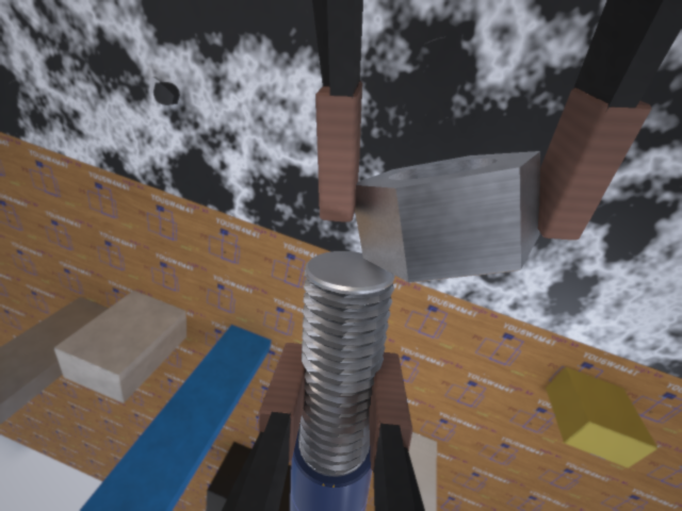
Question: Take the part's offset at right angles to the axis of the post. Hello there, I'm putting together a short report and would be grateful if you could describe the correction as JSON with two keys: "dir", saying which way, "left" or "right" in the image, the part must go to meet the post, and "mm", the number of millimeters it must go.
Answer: {"dir": "left", "mm": 23.7}

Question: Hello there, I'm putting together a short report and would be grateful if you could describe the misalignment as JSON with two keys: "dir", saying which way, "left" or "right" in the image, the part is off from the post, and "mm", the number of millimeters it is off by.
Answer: {"dir": "right", "mm": 23.7}

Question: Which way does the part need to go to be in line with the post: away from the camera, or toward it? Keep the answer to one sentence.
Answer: It needs to go toward the camera.

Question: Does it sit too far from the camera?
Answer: Yes.

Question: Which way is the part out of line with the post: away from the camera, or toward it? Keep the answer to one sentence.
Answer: It is out of line away from the camera.

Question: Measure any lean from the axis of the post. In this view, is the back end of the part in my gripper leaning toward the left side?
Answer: Yes

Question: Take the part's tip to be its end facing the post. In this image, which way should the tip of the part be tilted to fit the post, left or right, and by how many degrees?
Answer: Left, 15 degrees
